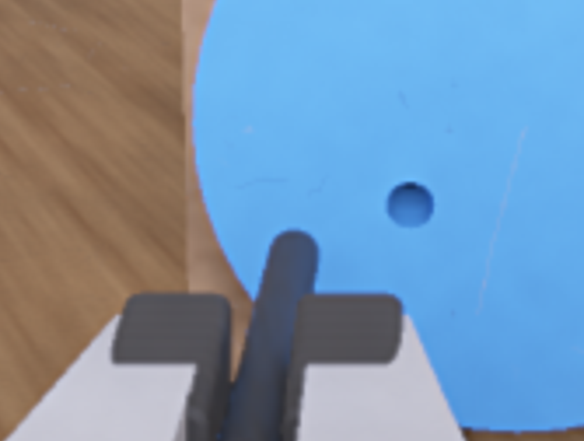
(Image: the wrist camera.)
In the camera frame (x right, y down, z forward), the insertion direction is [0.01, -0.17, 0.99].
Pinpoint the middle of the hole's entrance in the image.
[410, 205]

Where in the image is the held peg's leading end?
[294, 253]

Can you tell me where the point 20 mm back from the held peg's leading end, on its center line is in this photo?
[272, 352]

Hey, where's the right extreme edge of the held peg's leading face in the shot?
[320, 256]

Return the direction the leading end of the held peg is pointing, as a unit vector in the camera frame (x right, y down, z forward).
[0.03, -0.16, 0.99]

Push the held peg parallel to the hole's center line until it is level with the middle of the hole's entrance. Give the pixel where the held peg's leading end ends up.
[310, 159]

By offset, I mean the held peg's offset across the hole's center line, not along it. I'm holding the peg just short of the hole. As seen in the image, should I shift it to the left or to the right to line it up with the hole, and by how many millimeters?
To the right, 11 mm

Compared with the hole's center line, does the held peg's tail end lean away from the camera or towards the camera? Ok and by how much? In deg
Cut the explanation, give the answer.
0 deg

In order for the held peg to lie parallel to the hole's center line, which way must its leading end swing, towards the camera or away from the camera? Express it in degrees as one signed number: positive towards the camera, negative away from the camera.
0

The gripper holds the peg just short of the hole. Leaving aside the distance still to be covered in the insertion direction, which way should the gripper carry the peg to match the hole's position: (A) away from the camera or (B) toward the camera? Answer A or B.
A

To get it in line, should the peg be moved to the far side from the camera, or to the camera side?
To the far side from the camera, 4 mm.
